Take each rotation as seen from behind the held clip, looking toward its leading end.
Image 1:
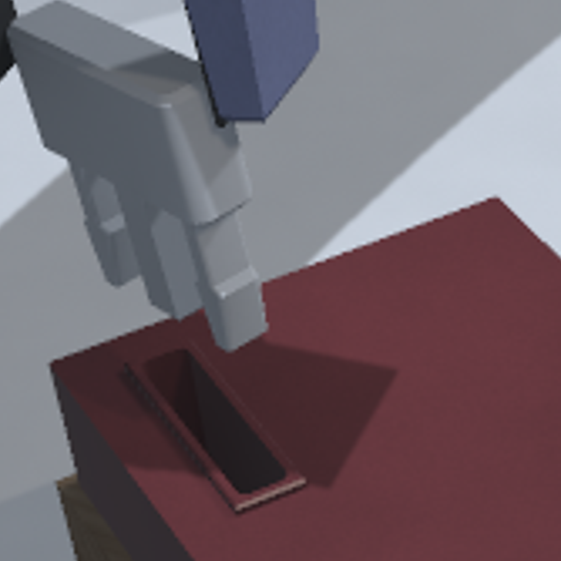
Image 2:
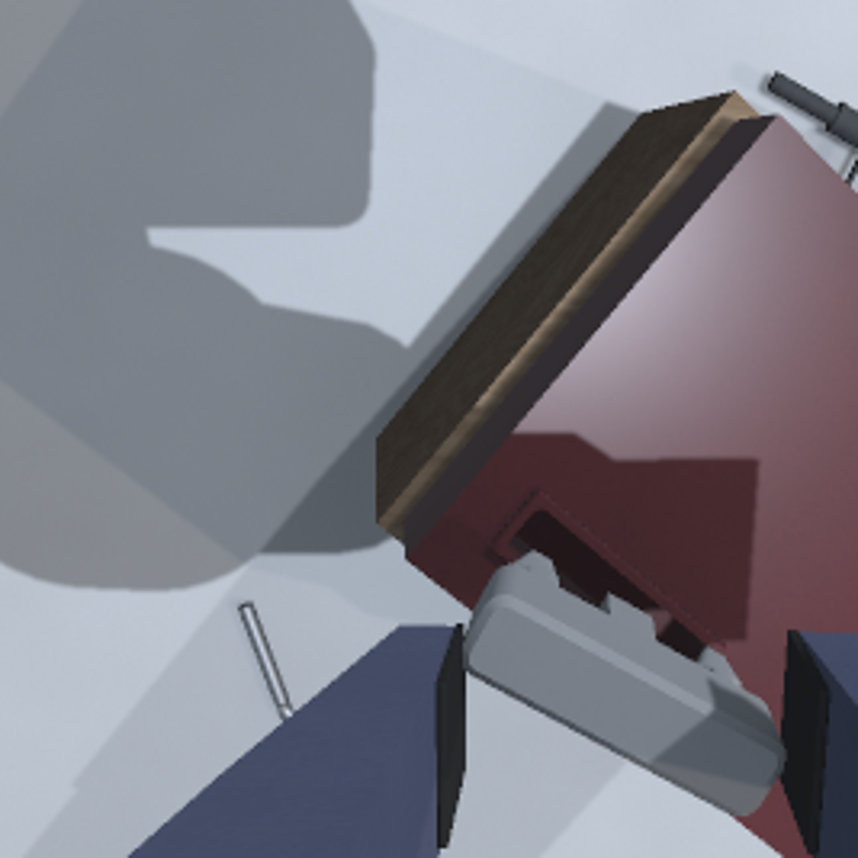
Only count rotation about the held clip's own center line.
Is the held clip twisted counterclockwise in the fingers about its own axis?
No
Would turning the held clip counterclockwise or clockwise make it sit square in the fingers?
Counterclockwise
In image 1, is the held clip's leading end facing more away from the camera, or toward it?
Away
